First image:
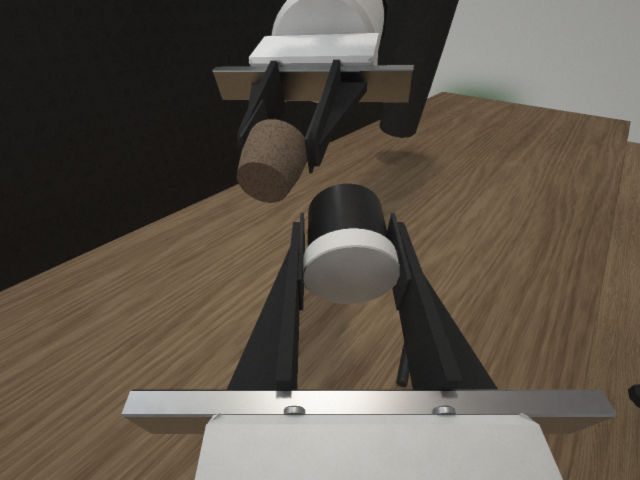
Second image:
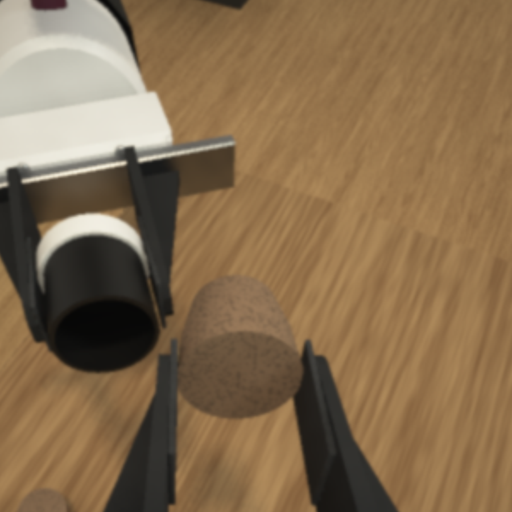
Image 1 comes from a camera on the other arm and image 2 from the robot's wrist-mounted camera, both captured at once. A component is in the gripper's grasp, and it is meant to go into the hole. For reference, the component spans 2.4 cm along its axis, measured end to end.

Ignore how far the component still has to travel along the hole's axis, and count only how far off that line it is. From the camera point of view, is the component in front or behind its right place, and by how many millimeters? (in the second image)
In front, 5.6 mm
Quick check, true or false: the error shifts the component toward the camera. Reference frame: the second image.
True
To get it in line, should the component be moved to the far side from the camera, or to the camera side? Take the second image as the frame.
To the far side from the camera, 5.6 mm.
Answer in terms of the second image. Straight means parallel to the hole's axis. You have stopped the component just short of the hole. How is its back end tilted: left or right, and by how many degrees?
Left, 12°
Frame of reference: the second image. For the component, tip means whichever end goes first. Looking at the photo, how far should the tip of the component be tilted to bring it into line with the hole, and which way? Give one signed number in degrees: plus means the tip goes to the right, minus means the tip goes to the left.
-12°
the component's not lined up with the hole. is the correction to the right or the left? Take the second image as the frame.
to the left
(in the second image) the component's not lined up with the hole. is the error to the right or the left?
to the right
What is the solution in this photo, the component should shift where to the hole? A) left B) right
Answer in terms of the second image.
A
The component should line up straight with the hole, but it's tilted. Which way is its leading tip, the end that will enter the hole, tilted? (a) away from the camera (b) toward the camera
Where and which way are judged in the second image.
a
